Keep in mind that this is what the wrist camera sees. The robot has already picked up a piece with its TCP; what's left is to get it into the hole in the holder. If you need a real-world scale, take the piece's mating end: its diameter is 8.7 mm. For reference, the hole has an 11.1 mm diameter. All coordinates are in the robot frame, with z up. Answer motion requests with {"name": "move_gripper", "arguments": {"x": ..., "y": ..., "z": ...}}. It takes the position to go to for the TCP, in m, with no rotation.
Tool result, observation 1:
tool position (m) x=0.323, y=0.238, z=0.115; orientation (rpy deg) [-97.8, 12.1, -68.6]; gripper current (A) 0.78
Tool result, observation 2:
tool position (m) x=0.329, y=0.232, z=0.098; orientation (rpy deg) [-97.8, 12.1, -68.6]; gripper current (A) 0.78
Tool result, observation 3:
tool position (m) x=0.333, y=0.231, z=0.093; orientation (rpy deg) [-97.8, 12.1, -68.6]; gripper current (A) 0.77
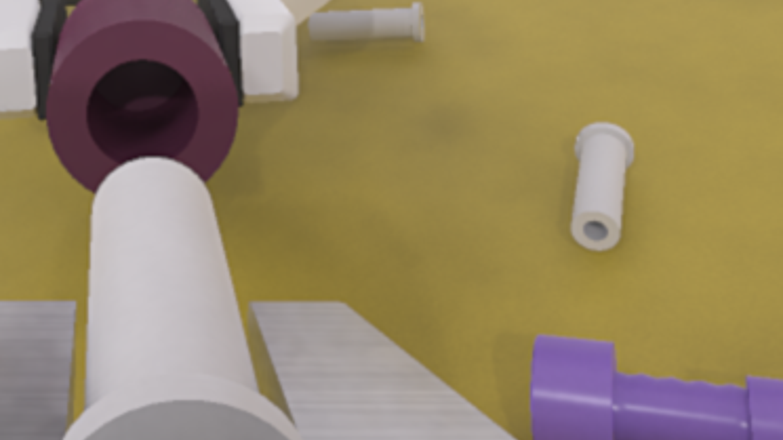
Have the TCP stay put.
{"name": "move_gripper", "arguments": {"x": 0.333, "y": 0.231, "z": 0.093}}
